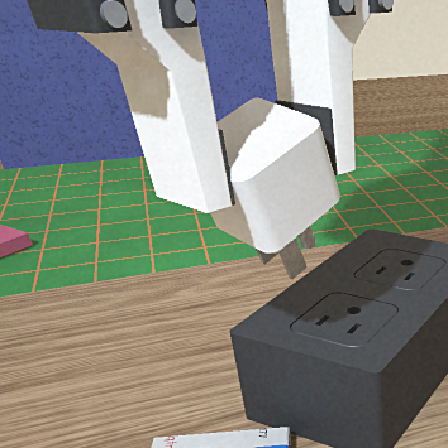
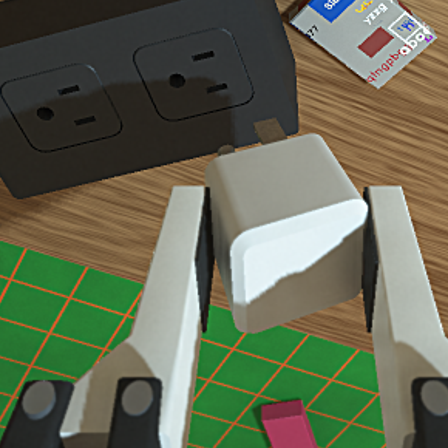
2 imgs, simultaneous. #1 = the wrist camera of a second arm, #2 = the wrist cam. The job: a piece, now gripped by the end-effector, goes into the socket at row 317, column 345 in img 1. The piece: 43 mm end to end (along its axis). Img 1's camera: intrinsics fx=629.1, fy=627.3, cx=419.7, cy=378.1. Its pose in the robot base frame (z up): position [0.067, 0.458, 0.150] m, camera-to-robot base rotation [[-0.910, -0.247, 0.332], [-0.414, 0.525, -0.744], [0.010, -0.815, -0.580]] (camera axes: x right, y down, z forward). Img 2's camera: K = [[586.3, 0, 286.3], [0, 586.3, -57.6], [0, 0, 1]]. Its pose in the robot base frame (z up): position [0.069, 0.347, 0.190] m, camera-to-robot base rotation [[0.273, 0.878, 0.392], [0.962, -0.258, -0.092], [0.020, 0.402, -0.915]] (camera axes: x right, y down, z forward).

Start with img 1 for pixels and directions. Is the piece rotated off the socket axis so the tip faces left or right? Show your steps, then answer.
Tip at (296, 255)
30 mm back along its center line: (264, 174)
If it were straight, that would be at (285, 158)
The difference has a component of 21.2 px left
At about 3.66 px/mm, that's 21.2 / 3.66 = 5.8 mm
Its tail end leans asin(5.8 / 30) = 11° that way, so its tip points right
Answer: right

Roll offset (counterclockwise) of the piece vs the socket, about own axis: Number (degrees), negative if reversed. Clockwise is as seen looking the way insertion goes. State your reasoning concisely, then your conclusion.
Across its tip, its midline runs from (277, 271) to (314, 240)
Matched to the socket, that would run from (283, 273) to (309, 238)
So it's rolled about 16° clockwise
Answer: -16

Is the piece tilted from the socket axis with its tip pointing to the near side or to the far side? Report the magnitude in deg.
16° to the far side

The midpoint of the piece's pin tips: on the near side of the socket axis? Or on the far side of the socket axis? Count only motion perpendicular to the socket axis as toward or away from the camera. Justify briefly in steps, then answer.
Img 1: tip at (296, 255), socket at (345, 317)
Img 2: tip at (246, 146), socket at (194, 76)
Let g be the gap along the axis, d the offset away from img 1's camera, and s the offset to the right in img 1
s ≈ -14.3 mm
In img 1 it looks 20.1 mm out along the axis: 0.87 g + 0.5 d + 0.02 s = 20.1
In img 2 it looks 17.4 mm across the axis (right is positive): -0.46 d - 0.89 s = 17.4
Solving: g = 29.3 mm, d = -10.2 mm
Answer: near side
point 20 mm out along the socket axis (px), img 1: (342, 266)
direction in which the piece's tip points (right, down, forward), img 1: [0.14, 0.59, 0.79]
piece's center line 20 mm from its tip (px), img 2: (270, 197)
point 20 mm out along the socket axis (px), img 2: (185, 119)
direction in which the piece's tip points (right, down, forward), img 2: [-0.34, -0.30, 0.89]
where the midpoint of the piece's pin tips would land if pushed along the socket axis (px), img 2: (250, 79)
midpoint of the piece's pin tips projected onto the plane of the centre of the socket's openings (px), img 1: (305, 335)

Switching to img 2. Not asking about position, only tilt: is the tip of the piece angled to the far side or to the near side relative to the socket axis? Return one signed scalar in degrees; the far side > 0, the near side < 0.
8
